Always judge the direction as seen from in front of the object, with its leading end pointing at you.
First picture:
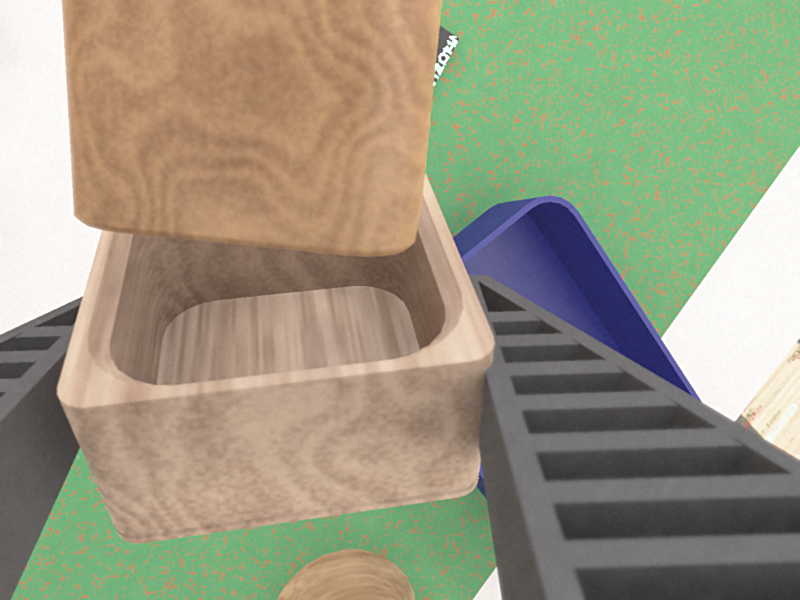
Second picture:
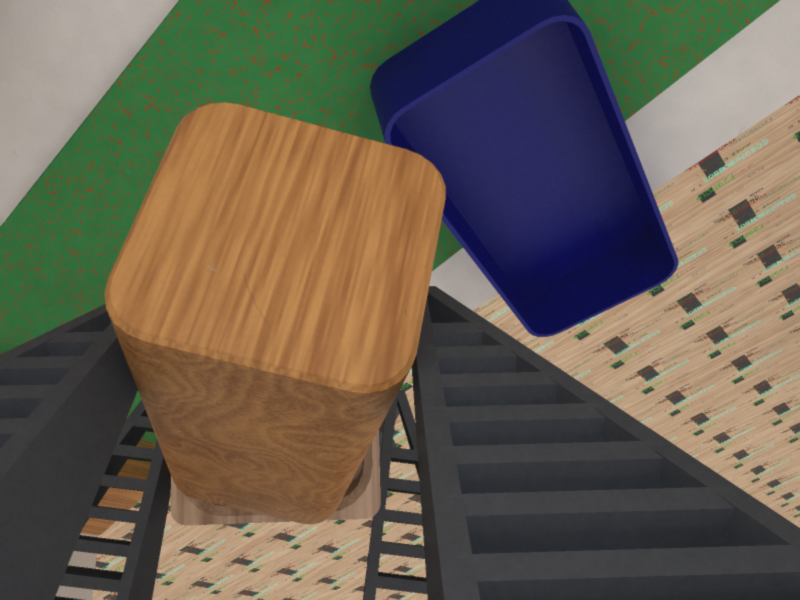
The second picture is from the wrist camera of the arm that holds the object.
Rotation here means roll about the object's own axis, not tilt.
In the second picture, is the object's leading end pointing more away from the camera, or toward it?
away

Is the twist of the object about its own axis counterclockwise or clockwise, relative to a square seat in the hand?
counterclockwise
